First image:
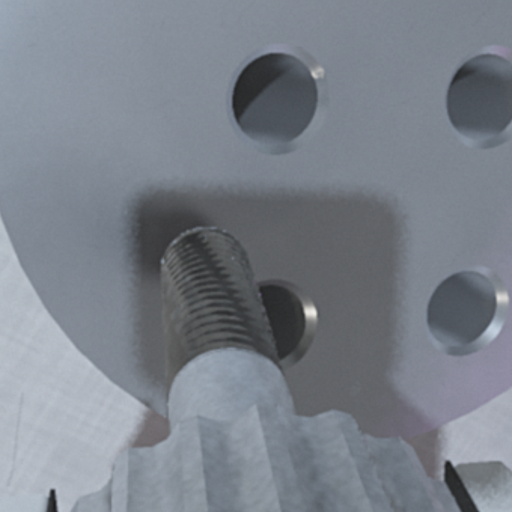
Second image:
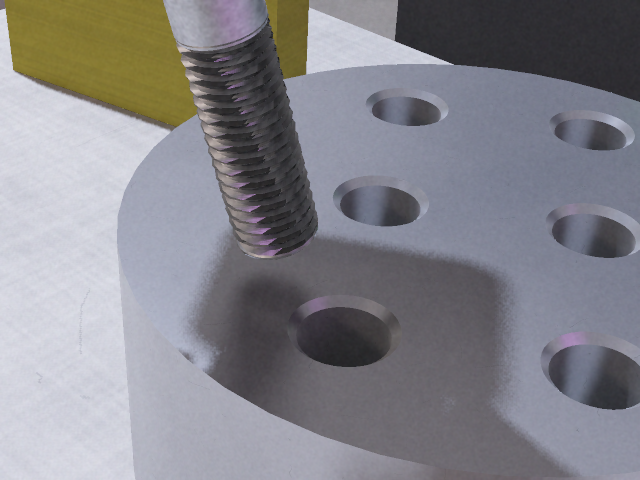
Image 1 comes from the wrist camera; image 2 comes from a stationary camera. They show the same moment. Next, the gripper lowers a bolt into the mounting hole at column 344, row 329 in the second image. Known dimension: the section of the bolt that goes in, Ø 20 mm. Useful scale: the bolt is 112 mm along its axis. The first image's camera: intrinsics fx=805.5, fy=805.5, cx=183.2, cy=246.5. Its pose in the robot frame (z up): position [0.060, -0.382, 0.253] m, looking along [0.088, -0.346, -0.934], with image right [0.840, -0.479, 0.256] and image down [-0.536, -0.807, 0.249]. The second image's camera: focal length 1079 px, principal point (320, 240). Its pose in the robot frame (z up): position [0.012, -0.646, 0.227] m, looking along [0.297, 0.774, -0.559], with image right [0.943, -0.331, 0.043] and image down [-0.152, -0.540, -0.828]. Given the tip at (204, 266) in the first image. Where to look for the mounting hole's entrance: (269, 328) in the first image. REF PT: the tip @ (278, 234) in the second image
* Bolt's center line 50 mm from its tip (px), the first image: (226, 387)
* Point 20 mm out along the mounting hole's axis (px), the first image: (301, 359)
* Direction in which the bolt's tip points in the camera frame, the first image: [-0.05, -0.37, 0.93]
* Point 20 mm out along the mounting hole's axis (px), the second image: (349, 254)
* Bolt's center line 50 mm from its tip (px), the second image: (226, 44)
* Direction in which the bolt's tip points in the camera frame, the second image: [0.19, 0.77, 0.62]
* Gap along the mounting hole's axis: 9.1 mm
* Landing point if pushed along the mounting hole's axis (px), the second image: (277, 266)
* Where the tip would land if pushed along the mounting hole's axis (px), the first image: (193, 256)
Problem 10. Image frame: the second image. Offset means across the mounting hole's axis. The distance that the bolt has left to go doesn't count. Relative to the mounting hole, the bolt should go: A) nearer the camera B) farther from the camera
A
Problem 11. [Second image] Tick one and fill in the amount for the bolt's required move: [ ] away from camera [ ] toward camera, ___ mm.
Toward camera, 22.5 mm
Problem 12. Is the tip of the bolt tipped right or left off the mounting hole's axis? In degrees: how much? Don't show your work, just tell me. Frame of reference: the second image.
Right, 13°
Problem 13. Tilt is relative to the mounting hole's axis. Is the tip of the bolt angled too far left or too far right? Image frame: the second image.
Too far right
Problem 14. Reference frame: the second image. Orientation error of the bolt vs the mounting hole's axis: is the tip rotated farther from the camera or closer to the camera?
Farther
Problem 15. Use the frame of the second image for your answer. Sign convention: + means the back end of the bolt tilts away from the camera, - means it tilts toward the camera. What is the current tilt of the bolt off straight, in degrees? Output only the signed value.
-5
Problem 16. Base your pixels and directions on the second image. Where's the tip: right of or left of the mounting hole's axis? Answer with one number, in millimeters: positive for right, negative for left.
-15.9
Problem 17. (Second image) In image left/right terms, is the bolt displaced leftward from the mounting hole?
Yes
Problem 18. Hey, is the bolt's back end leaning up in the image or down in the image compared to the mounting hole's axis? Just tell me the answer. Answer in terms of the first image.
Down
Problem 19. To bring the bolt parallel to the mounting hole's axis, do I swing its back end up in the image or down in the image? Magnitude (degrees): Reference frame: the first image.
Up, 7°
